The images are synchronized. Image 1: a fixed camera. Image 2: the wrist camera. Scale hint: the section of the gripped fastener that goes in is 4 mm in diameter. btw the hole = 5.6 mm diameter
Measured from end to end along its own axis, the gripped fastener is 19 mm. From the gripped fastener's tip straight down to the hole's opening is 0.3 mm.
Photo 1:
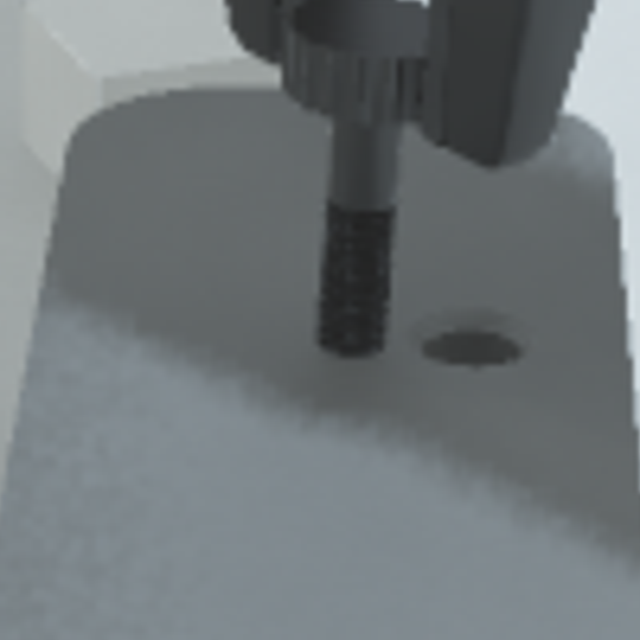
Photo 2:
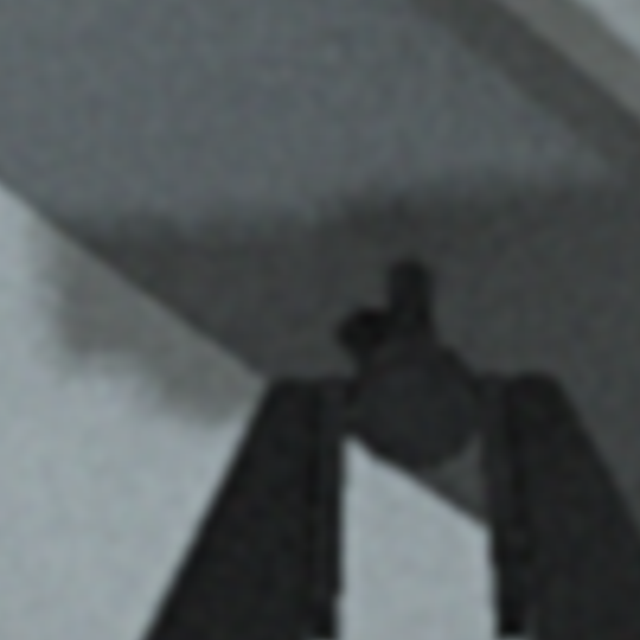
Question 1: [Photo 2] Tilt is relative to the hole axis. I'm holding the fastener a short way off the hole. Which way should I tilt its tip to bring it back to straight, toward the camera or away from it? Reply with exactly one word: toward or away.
away
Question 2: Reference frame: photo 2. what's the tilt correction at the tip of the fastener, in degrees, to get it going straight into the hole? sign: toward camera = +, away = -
-2.3°
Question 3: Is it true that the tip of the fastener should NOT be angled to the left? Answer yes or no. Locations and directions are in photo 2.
no
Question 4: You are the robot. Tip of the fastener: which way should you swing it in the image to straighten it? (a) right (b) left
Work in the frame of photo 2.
b
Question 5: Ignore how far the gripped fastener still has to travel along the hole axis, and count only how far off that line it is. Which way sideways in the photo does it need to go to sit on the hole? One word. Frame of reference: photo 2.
left
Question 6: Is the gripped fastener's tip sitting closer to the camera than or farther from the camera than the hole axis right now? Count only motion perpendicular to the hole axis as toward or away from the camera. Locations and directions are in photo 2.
closer
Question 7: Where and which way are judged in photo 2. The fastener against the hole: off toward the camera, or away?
toward the camera
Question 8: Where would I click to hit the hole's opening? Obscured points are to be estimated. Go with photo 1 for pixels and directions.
(472, 337)
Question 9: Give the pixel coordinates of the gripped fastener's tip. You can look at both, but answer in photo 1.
(349, 344)
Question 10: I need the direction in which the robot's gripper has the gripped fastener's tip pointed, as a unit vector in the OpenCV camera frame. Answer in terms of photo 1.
[-0.06, 0.93, 0.36]
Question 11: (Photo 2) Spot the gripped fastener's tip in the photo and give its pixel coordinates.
(410, 278)
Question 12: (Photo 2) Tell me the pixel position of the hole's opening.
(370, 340)
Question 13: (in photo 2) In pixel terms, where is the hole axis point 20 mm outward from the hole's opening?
(380, 488)
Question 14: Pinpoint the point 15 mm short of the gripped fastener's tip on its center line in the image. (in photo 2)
(412, 389)
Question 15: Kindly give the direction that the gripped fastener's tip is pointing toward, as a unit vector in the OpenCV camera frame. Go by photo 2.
[0.00, -0.34, 0.94]
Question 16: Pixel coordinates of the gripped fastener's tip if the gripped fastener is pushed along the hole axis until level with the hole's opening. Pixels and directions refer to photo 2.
(410, 276)
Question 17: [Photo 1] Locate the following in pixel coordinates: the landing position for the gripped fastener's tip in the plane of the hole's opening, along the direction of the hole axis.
(349, 348)
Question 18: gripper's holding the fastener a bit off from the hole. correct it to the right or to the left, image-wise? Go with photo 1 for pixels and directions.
to the right
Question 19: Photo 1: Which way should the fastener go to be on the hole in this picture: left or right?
right
